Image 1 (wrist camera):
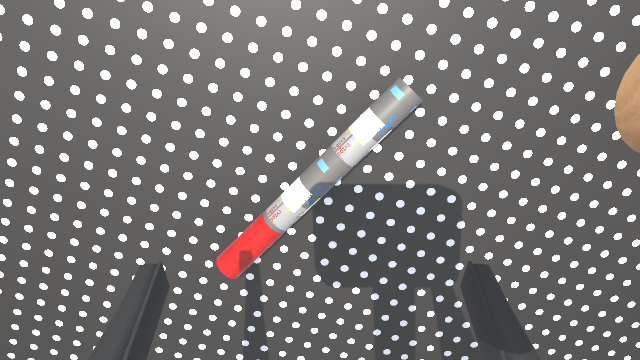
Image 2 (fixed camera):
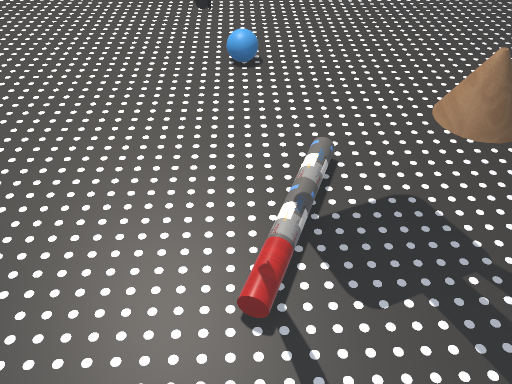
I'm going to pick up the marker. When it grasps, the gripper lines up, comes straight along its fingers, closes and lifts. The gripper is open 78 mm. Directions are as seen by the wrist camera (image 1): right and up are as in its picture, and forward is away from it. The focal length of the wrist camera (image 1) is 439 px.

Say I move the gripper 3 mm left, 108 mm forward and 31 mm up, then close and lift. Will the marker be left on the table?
Yes

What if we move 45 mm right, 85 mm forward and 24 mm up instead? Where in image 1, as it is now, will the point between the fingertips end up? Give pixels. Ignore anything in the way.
[416, 181]

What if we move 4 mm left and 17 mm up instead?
[301, 208]
